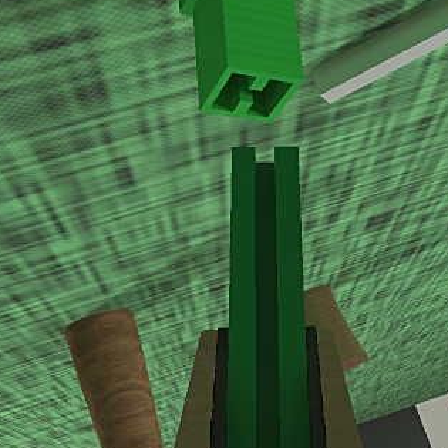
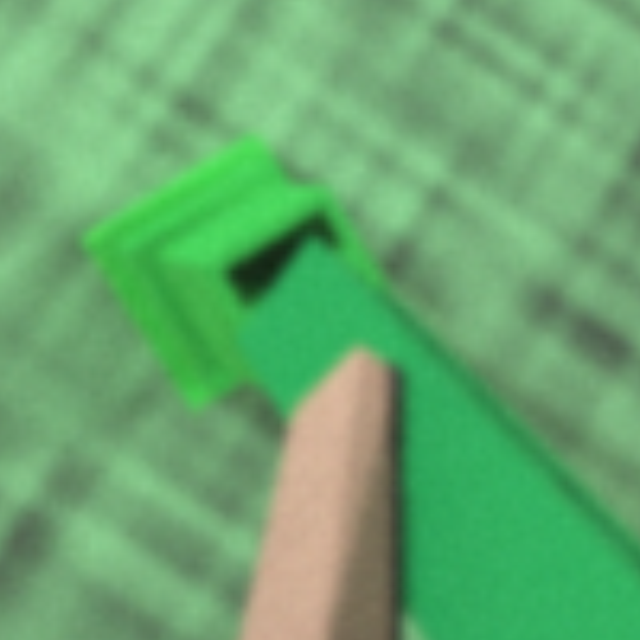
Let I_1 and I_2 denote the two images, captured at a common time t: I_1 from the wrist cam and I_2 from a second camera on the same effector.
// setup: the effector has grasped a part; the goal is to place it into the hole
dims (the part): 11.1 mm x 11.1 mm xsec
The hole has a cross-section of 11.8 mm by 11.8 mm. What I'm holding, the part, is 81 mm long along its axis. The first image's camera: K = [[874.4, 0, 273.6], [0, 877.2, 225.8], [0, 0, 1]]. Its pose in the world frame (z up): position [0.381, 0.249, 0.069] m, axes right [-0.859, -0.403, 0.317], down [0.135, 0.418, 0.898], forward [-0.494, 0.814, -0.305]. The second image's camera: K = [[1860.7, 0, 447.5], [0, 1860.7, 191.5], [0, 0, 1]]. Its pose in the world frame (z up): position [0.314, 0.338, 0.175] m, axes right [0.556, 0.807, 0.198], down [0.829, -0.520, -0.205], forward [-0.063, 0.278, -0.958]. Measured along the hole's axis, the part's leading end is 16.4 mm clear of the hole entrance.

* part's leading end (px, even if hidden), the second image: (321, 321)

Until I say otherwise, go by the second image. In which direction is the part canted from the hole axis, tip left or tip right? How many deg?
right, 2.5°

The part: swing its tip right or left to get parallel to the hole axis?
left
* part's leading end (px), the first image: (265, 166)
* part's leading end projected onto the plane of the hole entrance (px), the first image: (257, 86)
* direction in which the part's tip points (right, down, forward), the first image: [-0.01, -0.81, 0.58]
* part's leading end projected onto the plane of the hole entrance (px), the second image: (275, 308)

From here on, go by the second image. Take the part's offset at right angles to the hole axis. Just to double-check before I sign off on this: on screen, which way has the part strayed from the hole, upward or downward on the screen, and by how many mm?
Downward, 1.7 mm

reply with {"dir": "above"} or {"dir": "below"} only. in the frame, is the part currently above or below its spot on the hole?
{"dir": "below"}

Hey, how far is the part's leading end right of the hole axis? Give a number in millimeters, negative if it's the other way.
-2.7

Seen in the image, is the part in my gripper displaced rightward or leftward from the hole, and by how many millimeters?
Leftward, 2.7 mm
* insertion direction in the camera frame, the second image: [-0.33, -0.01, 0.94]

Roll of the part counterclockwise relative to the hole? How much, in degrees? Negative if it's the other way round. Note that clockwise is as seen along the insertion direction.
+23.2

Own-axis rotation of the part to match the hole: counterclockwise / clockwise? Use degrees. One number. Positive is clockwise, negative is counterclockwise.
+23.2
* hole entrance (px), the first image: (250, 96)
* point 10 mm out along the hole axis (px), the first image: (255, 143)
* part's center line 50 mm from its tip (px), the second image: (496, 537)
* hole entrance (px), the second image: (303, 289)
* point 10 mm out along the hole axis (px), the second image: (331, 296)

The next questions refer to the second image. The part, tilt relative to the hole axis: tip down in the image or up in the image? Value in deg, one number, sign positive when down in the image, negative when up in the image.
-11.4

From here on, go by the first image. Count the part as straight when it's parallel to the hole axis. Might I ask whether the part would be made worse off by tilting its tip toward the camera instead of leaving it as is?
No

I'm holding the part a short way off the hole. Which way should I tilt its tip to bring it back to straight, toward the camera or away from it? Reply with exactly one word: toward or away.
toward
